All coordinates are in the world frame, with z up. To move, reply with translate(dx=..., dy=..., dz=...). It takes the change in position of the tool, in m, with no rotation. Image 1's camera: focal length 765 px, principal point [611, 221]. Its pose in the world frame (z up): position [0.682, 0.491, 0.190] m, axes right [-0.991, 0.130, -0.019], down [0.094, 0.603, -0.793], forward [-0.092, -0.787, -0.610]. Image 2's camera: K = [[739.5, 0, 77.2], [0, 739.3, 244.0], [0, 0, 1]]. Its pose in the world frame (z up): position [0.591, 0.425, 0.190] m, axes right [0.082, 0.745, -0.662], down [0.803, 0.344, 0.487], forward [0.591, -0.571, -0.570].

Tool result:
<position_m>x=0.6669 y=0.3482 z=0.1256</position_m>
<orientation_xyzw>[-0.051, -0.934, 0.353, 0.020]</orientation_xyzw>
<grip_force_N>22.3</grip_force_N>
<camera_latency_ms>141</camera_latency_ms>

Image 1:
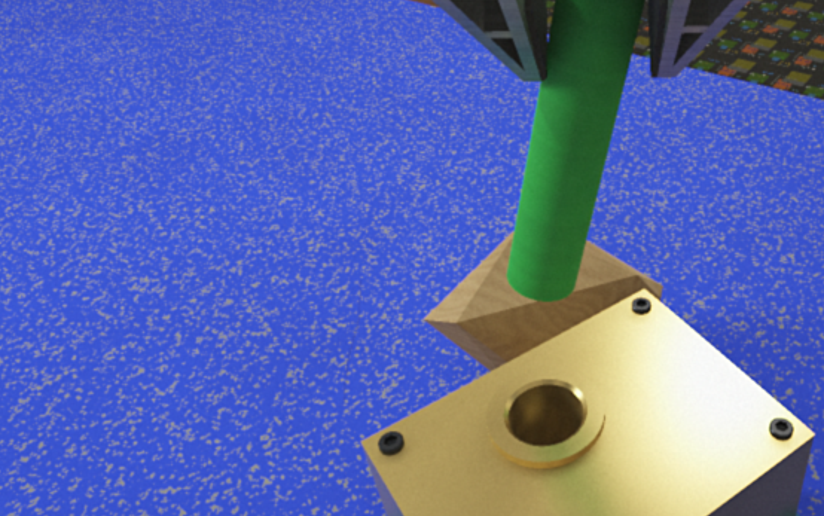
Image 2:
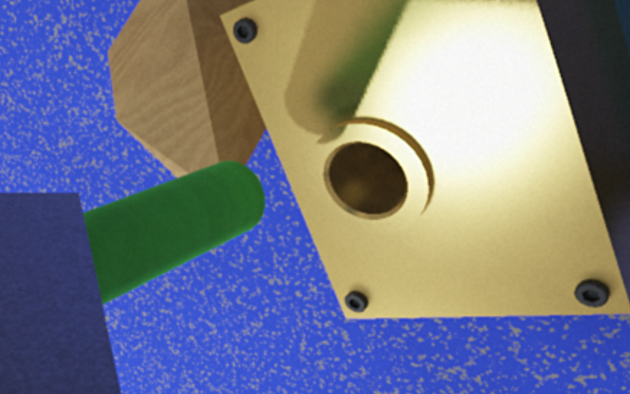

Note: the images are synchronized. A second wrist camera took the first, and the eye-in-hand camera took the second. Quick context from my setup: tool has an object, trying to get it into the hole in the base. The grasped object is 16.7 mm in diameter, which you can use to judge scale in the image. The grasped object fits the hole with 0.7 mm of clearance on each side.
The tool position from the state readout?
x=0.6669 y=0.3482 z=0.1256
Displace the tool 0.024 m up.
translate(dx=0.0000, dy=0.0000, dz=0.0240)
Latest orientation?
[-0.051, -0.934, 0.353, 0.020]
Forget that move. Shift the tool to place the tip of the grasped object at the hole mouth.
translate(dx=0.0020, dy=0.0195, dz=-0.0251)
